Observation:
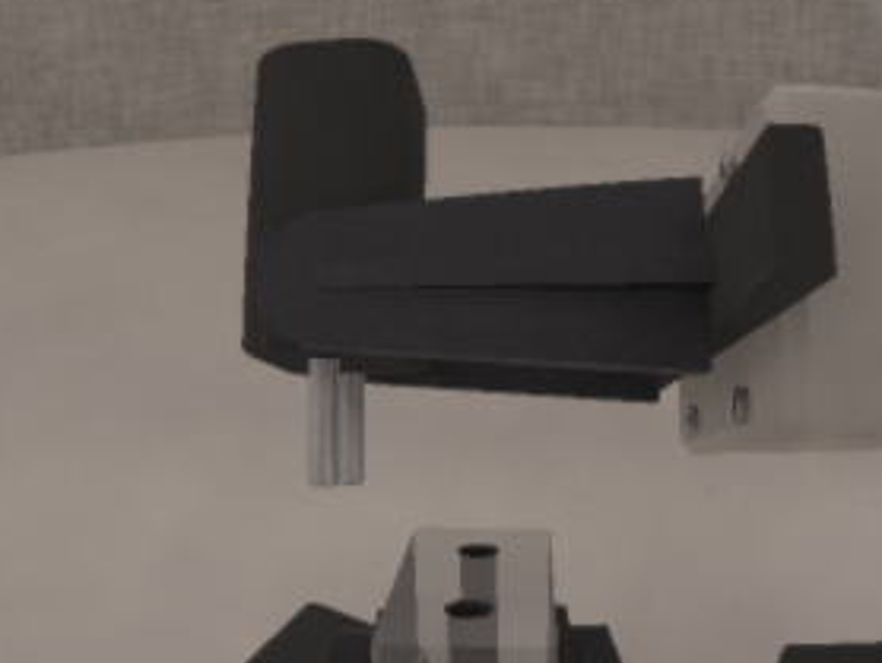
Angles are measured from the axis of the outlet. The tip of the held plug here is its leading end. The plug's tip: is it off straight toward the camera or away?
Toward, by 15°.
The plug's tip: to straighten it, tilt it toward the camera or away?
Away, by 15°.
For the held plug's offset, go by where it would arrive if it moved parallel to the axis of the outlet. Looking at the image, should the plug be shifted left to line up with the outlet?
No
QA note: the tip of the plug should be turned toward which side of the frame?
Right
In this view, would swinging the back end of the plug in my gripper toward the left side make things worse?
No
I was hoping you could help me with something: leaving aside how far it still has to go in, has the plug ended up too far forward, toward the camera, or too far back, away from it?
back
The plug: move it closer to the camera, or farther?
Closer
